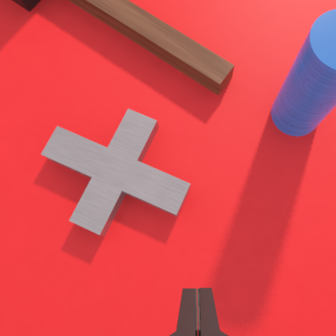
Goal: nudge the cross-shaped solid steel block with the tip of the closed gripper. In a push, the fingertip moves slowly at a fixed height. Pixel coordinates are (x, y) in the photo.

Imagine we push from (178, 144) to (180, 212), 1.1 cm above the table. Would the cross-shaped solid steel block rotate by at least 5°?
Yes
